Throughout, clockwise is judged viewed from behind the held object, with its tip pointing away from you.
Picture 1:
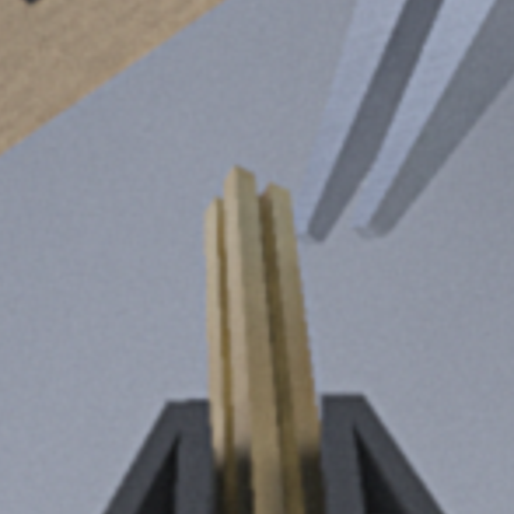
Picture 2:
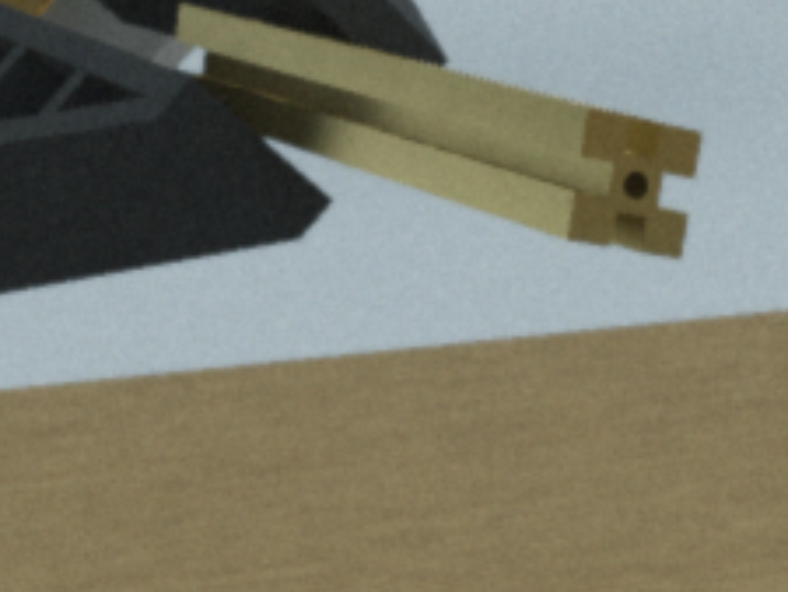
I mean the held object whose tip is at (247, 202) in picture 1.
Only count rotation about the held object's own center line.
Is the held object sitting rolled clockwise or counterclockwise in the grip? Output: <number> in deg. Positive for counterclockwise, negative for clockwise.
-31.5
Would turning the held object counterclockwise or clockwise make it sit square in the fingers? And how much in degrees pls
Counterclockwise, 31.5 degrees
